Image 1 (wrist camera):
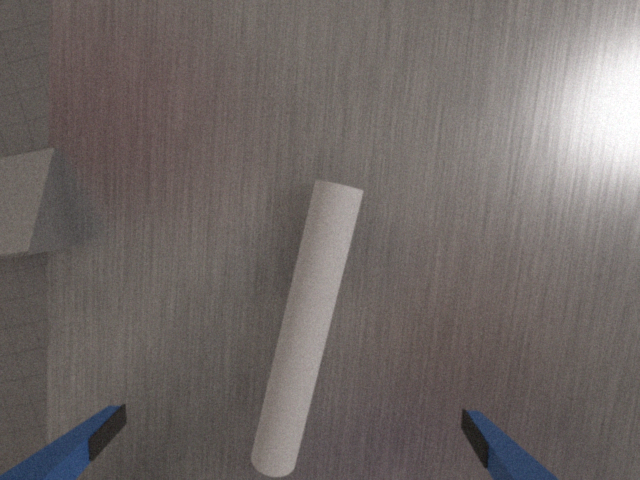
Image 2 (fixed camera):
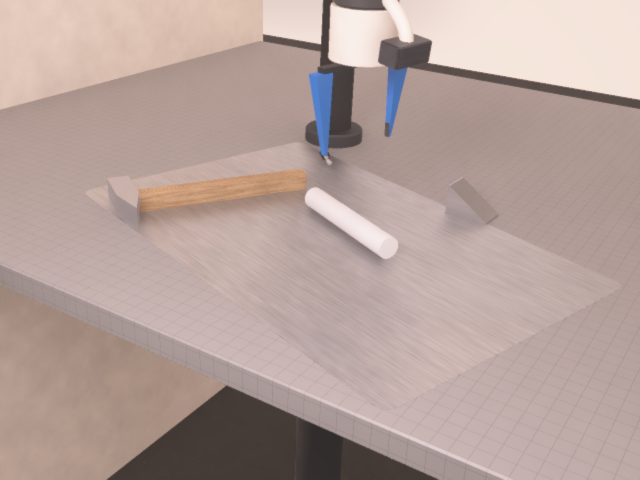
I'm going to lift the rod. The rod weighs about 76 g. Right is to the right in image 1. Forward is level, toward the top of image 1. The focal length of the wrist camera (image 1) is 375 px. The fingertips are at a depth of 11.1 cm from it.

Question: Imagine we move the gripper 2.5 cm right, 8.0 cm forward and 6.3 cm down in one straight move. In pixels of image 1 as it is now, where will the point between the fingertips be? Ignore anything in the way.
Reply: (360, 160)

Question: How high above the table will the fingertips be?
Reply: 4.6 cm

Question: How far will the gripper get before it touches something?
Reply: All the way

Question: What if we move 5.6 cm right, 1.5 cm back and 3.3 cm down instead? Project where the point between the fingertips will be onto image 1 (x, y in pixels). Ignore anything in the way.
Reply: (446, 405)

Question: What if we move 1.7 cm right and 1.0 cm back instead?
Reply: (349, 448)
